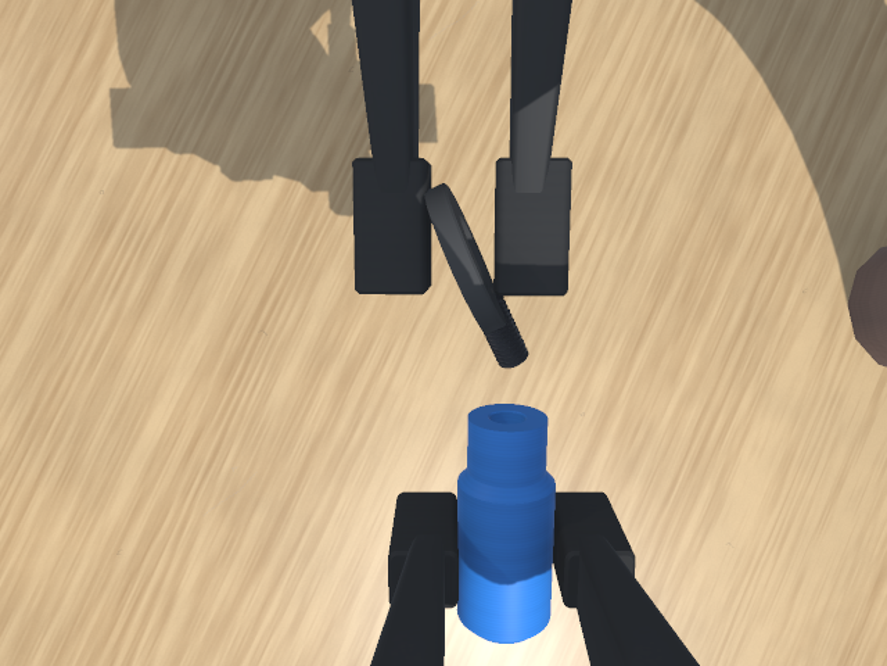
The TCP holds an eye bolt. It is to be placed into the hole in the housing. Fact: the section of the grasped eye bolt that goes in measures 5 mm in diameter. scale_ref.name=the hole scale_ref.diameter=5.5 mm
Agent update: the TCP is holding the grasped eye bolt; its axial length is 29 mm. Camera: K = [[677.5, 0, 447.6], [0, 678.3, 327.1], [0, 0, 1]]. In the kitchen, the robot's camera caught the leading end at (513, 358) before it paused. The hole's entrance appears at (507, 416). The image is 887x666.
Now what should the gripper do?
Tilt the eye bolt's tail end 22° right and 19° away from the camera, pivoting on its leading end. Shift the eye bolt 0.8 mm left and 1.6 mm towards the camera. Then guide it straight in.
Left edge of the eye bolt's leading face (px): (498, 363)
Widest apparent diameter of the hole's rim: 37 px
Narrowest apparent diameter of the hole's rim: 13 px
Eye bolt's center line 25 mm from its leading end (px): (445, 214)
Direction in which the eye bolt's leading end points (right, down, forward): [0.41, 0.80, 0.45]
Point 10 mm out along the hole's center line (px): (508, 353)
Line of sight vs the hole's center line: 70°
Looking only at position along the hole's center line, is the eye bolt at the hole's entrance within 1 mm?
No
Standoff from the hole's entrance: 8.7 mm
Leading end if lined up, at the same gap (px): (508, 361)
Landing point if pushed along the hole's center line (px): (512, 413)
